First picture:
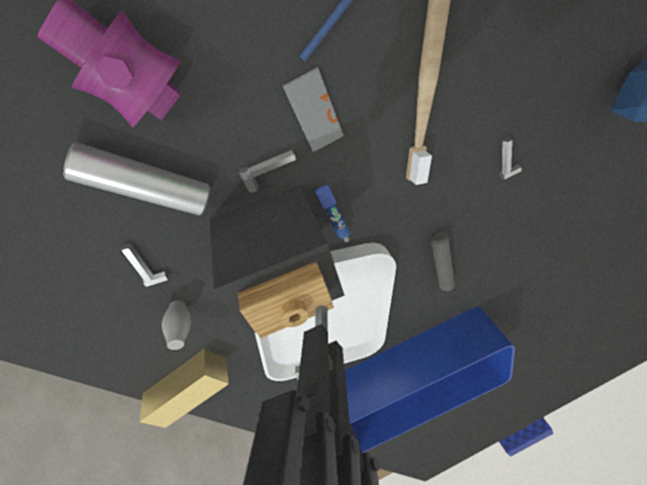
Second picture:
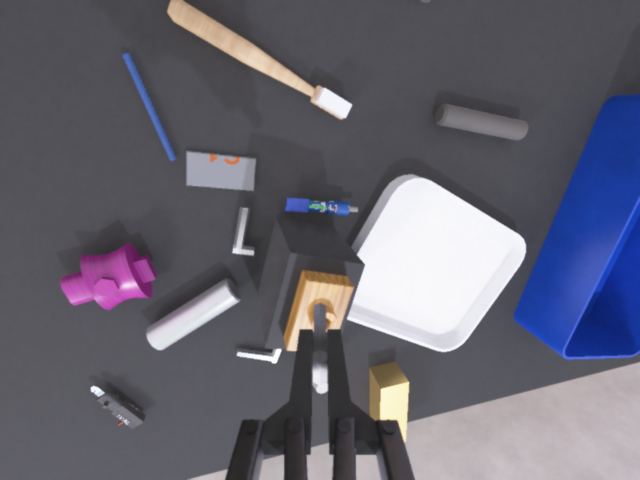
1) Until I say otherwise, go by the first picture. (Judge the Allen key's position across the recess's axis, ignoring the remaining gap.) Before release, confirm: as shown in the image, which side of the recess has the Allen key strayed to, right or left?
Right
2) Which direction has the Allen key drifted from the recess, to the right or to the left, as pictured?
It has drifted to the right.
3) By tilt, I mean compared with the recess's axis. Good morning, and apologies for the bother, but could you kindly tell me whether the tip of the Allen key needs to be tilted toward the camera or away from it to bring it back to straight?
Toward
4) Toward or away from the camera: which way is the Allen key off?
Toward the camera
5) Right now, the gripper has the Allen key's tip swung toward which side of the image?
Right
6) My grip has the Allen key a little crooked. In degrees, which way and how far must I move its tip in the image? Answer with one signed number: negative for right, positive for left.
15°
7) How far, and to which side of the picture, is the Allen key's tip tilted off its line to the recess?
15° to the right
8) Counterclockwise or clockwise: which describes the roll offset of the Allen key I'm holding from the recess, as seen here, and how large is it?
Counterclockwise, 17°.
